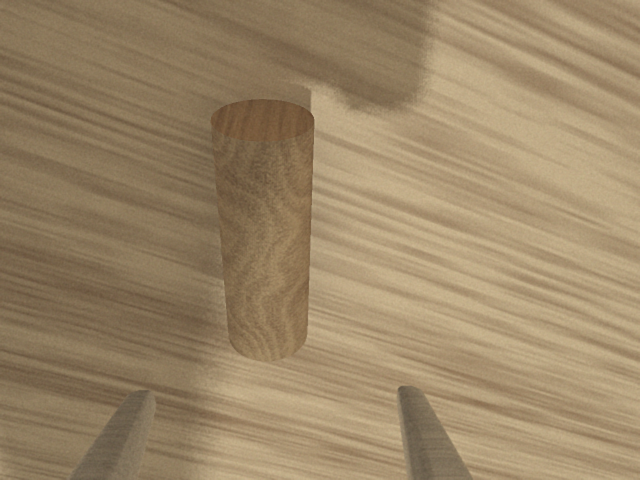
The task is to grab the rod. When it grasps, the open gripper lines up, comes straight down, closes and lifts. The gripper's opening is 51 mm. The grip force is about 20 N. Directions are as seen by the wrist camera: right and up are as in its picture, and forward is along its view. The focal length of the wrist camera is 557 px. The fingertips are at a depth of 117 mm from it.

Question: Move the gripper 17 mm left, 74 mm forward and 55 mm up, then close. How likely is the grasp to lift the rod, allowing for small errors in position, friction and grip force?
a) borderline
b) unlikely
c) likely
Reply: c

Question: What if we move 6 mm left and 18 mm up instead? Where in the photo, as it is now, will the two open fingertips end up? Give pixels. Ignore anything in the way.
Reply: (127, 314) and (370, 310)

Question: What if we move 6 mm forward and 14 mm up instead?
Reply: (164, 328) and (394, 324)

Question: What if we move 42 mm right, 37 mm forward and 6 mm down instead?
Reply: (346, 383) and (530, 380)

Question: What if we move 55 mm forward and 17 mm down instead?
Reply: (207, 402) and (372, 399)

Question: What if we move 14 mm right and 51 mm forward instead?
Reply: (251, 350) and (420, 347)

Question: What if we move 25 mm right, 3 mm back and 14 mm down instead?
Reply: (273, 469) and (522, 465)

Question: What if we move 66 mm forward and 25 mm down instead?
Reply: (214, 417) and (369, 414)
